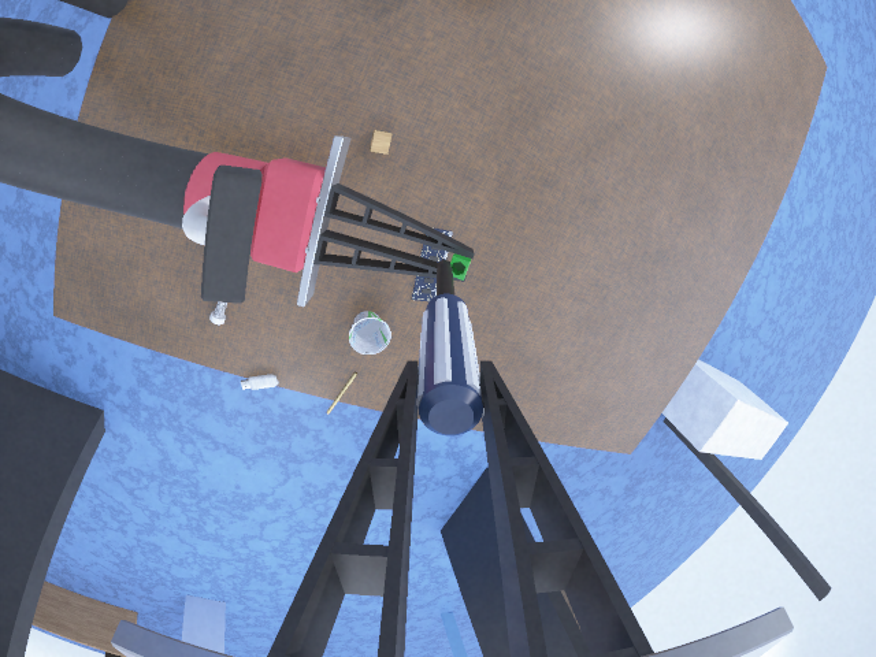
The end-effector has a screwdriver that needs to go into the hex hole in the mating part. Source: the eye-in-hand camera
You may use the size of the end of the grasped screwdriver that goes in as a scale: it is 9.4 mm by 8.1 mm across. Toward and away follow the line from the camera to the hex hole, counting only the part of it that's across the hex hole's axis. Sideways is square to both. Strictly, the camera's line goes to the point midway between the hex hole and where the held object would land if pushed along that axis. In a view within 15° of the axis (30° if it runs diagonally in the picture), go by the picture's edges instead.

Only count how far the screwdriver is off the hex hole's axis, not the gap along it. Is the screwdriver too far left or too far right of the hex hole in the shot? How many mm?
Left, 8.5 mm

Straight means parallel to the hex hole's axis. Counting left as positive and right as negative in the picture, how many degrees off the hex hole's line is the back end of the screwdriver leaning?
-9°

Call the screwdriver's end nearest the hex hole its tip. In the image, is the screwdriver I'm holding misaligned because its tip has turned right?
No
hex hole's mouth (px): (458, 268)
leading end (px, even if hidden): (444, 265)
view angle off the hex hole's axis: 15 degrees

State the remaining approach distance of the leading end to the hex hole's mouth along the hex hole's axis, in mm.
Hard to tell at this size: about 0 to 19 mm. A closer look would help.
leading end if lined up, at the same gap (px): (457, 270)
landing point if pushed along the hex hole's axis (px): (445, 263)
